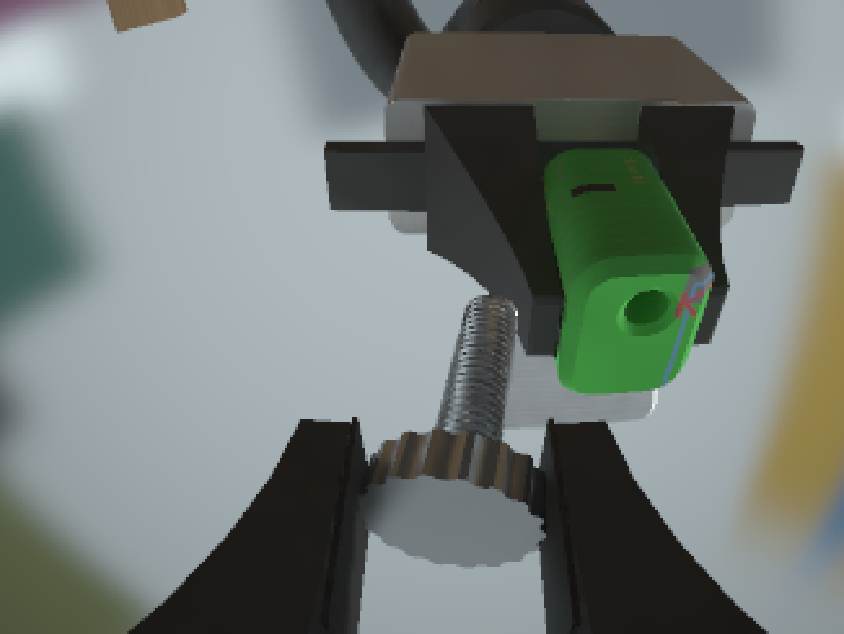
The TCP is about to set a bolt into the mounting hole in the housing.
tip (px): [491, 314]
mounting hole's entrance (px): [648, 313]
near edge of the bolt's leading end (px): [484, 293]
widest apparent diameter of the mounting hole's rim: 48 px
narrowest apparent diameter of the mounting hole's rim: 32 px
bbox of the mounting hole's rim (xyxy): [625, 295, 671, 330]
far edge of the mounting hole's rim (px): [650, 329]
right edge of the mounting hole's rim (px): [671, 307]
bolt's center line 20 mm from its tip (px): [471, 419]
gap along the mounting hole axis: 8.7 mm
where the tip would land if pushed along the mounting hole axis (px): [489, 276]
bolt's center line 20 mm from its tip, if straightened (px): [498, 426]
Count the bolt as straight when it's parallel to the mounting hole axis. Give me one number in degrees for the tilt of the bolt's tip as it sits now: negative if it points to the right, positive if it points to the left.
-8°
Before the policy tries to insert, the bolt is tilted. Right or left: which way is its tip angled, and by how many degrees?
Right, 8 degrees
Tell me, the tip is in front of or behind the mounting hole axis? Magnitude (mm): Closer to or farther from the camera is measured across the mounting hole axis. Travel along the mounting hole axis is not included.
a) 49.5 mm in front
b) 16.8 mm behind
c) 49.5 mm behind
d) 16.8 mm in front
d
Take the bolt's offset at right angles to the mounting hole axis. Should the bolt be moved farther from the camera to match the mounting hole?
Yes
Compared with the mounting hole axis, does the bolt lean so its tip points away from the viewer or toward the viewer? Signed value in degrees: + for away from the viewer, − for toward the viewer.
6
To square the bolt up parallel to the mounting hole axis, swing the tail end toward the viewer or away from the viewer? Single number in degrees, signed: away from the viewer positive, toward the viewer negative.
6
